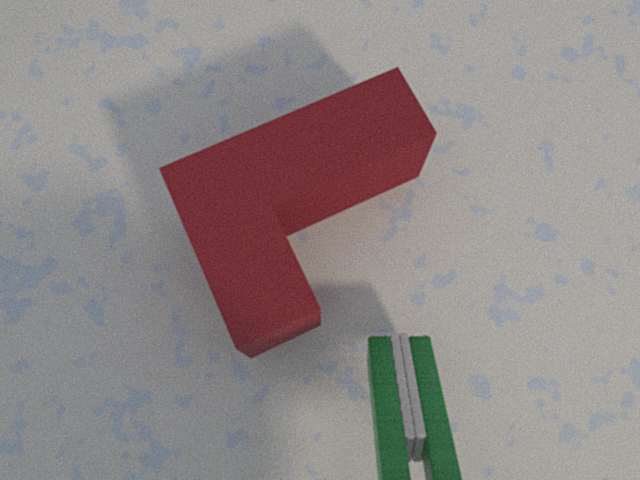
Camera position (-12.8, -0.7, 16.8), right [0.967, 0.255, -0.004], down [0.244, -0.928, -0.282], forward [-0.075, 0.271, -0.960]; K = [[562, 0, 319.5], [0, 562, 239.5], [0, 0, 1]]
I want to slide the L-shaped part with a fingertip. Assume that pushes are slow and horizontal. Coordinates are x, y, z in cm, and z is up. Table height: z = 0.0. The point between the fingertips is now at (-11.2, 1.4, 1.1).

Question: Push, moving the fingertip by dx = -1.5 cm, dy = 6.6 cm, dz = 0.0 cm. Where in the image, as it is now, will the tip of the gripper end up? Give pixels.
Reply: (397, 125)

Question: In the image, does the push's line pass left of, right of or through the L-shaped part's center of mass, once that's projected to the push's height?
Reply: Right of it

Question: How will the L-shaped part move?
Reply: It slides, and turns counterclockwise by about 20° (seen from above).
